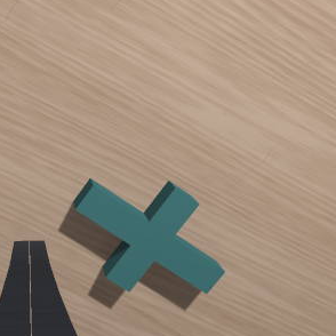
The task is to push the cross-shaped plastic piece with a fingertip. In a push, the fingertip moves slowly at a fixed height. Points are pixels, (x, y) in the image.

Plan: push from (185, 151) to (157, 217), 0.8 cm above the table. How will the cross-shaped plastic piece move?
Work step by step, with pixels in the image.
In the image, it goes mostly down.
The center of mass is at (149, 236).
The push's line passes through the center of mass.
Pushing down, through the center of mass, slides it with almost no turn.
Answer: It slides along with almost no turn.
